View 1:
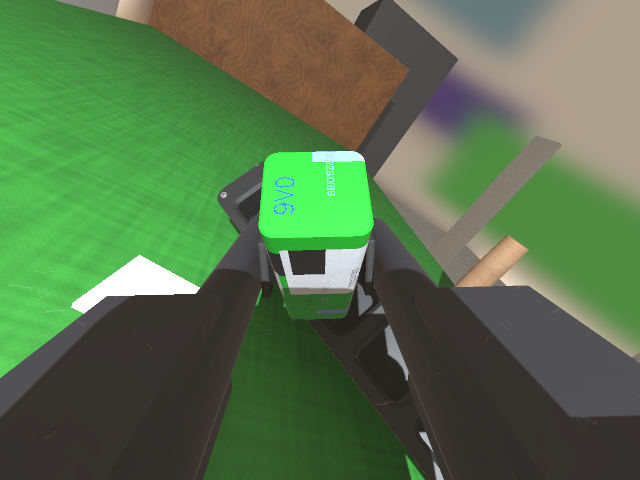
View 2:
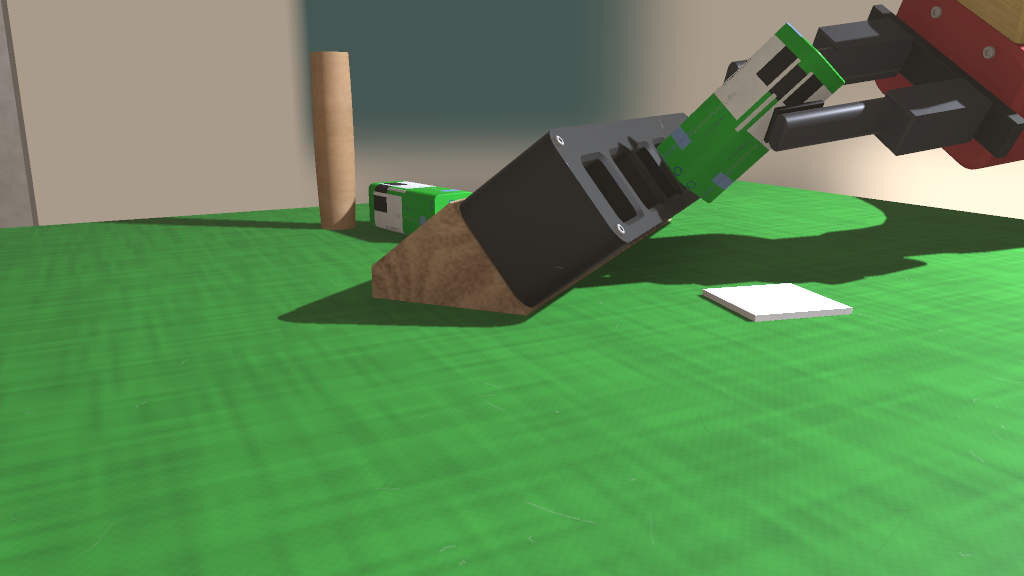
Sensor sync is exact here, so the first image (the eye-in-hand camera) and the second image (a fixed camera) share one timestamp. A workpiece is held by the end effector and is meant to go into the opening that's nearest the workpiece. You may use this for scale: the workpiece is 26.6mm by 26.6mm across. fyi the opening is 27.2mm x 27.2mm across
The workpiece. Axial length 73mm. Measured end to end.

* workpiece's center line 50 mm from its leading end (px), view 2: x=771, y=93
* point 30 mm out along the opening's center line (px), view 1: x=337, y=272
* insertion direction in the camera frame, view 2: [-0.72, 0.52, 0.45]

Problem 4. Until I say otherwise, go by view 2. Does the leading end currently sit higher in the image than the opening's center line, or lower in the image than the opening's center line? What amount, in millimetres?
lower, 8.6 mm

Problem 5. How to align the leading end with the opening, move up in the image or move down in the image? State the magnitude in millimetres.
up, 8.6 mm
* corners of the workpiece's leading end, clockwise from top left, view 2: x=654, y=146, x=685, y=169, x=710, y=205, x=679, y=183
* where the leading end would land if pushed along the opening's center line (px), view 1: x=320, y=295
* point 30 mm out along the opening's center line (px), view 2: x=713, y=130
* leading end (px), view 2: x=682, y=176
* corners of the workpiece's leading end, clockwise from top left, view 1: x=290, y=265, x=343, y=264, x=347, y=317, x=289, y=319
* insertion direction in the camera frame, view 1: [0.15, 0.46, 0.87]

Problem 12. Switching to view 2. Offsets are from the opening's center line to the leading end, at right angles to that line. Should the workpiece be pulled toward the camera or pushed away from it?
pushed

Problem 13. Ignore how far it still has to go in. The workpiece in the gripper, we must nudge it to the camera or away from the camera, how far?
Away from the camera, 7.2 mm.
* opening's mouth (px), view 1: x=343, y=294
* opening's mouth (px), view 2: x=658, y=170
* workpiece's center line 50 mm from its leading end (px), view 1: x=316, y=236
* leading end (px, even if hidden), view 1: x=317, y=290
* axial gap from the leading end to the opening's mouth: 9.1 mm
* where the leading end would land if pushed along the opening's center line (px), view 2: x=666, y=187

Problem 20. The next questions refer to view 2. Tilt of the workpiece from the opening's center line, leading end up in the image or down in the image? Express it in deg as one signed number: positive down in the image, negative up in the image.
8

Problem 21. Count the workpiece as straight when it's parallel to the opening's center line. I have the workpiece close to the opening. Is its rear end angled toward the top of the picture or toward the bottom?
Top

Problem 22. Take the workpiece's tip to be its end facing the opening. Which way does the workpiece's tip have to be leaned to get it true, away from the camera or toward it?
Away

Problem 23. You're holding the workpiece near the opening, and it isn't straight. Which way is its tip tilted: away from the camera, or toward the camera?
toward
